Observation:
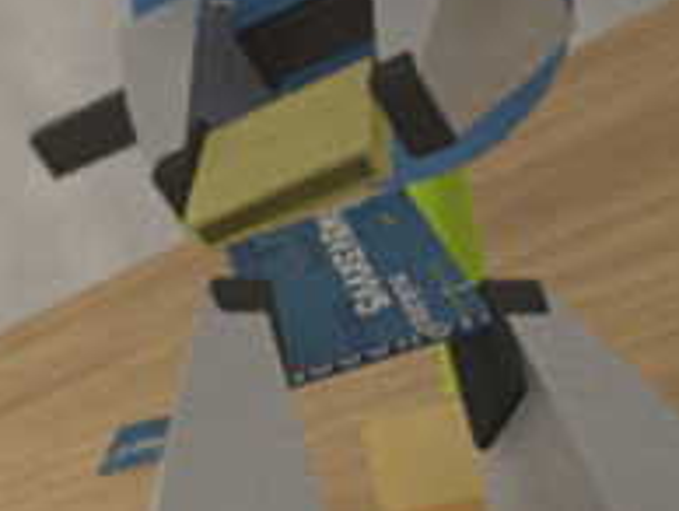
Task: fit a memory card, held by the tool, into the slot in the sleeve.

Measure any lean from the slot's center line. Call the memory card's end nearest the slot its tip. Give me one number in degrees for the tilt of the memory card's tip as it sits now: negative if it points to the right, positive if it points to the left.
+14°
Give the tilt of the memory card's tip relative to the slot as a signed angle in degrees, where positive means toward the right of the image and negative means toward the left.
-14°
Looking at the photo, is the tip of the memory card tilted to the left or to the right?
To the left.
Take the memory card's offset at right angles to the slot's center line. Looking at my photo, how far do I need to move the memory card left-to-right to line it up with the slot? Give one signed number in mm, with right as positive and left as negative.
-4.3 mm
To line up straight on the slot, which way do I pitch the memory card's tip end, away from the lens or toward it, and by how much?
Toward the lens, 6°
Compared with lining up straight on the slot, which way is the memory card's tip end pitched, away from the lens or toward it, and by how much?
Away from the lens, 6°
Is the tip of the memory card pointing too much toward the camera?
No
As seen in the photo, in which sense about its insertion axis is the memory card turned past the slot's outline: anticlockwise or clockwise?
clockwise
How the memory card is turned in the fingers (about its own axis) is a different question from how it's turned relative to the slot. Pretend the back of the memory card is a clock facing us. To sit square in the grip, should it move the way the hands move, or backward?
It should move the way the hands move, 23°.
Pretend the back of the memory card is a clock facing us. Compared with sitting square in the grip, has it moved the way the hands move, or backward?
It has moved backward, 23°.
